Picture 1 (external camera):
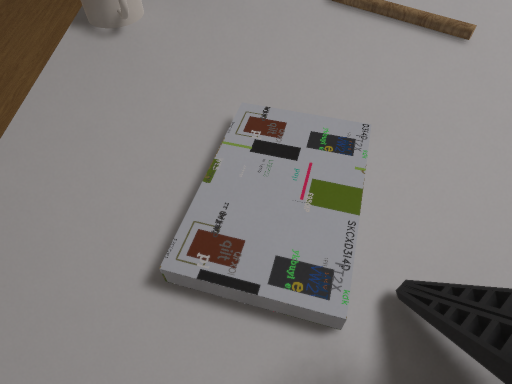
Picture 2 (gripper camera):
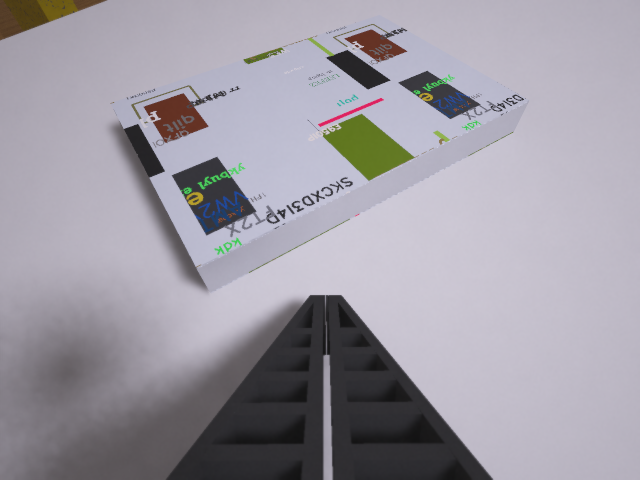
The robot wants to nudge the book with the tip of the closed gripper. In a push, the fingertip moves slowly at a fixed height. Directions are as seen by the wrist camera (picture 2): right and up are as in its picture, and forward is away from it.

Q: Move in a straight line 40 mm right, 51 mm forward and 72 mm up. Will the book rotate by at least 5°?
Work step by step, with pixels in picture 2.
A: The push goes from [325, 304] to [400, 150].
In picture 2, it goes mostly up.
The center of mass is at [317, 118].
The push's line passes right of the center of mass.
Pushing up, right of the center of mass, turns it counterclockwise.
Answer: Yes
